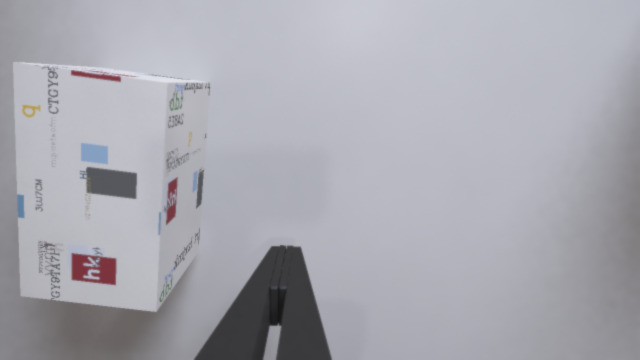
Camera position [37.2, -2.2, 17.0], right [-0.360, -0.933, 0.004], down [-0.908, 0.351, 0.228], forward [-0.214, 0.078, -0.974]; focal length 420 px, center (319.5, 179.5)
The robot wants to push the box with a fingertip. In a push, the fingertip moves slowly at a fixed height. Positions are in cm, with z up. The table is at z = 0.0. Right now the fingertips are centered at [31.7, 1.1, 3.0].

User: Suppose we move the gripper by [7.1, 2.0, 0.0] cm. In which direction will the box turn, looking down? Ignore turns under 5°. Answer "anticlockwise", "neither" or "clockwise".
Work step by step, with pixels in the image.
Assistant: The push goes from [286, 261] to [147, 94].
In the image, it goes mostly up.
The center of mass is at [125, 177]. Projected to the push's height, it's at [118, 181].
The push's line passes right of the center of mass.
Pushing up, right of the center of mass, turns it counterclockwise.
Answer: anticlockwise
